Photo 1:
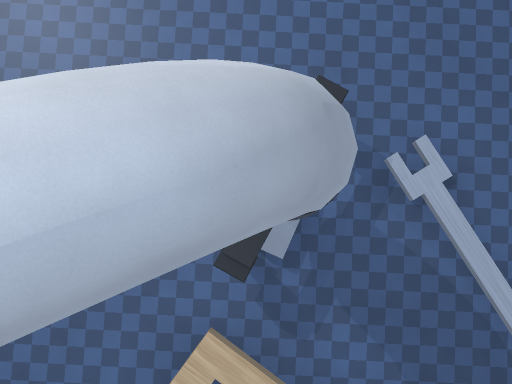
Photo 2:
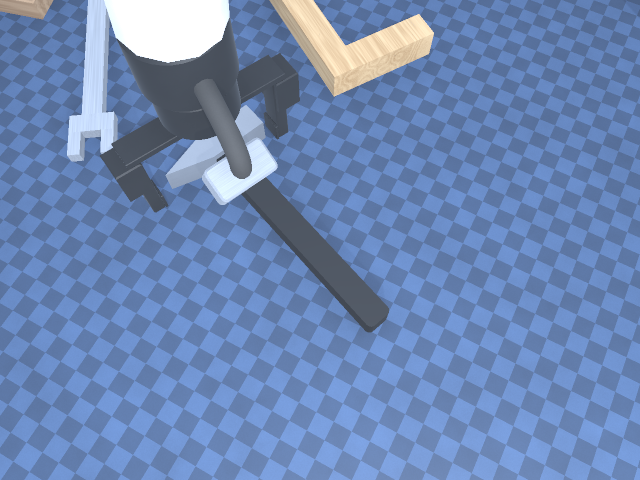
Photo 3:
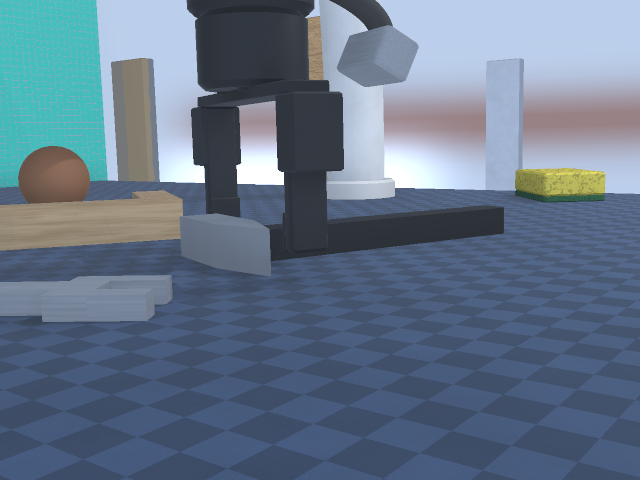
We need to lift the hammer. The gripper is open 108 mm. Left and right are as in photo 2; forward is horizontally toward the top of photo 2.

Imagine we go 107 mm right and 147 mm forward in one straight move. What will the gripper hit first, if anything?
The hammer
